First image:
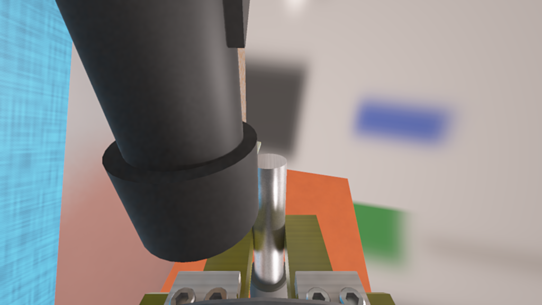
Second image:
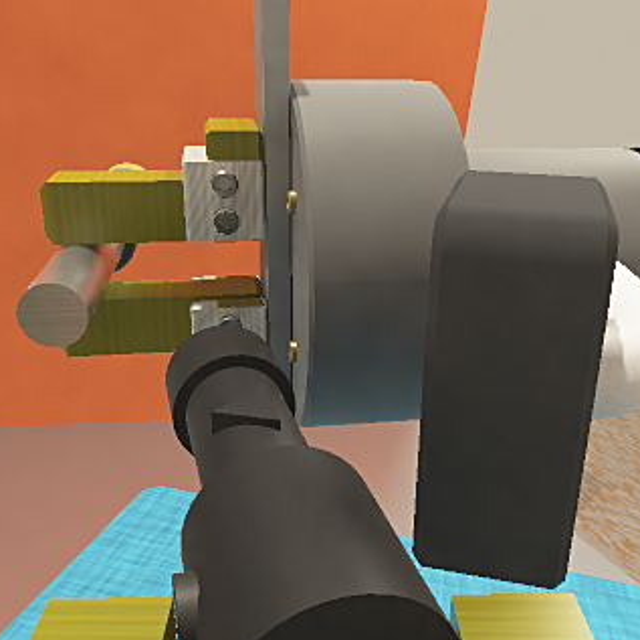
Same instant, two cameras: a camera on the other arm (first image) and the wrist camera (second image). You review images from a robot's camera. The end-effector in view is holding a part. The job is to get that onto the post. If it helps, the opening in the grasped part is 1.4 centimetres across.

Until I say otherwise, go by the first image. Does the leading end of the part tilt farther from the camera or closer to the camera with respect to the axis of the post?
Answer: farther
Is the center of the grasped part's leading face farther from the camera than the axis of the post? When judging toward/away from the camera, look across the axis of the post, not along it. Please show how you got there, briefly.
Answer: The first image: leading end at [203, 208], post at [268, 160]
The second image: leading end at [222, 377], post at [52, 315]
Let g be the gap along the axis, d the offset away from the first image's camera, and s the offset to the right in the first image
s ≈ -16.9 mm
In the first image it looks -9.5 mm out along the axis: 0.91 g + 0.41 d + 0.05 s = -9.5
In the second image it looks 32.8 mm across the axis (right is positive): -0.73 d - 0.68 s = 32.8
Solving: g = 3.6 mm, d = -29.2 mm
Answer: no
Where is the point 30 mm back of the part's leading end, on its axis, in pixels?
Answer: [164, 32]
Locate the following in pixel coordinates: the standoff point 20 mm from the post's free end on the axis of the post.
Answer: [268, 102]
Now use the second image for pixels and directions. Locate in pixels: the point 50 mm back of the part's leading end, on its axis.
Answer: [276, 523]
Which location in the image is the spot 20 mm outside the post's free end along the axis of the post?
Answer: [26, 358]
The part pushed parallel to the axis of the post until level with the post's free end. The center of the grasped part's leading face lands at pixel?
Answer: [222, 369]
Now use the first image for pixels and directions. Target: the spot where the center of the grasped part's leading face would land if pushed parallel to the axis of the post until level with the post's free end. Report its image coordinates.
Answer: [205, 223]
